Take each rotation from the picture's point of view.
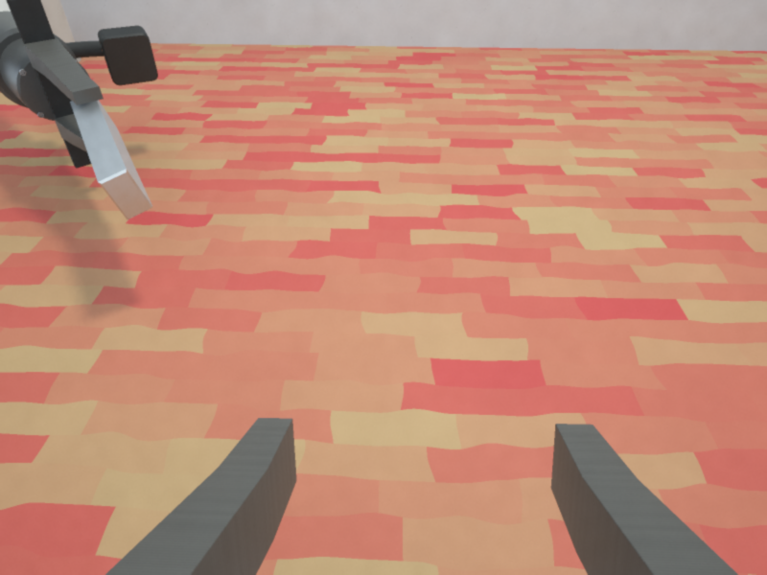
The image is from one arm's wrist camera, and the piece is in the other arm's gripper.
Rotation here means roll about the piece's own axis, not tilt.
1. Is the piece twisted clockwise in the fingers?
No
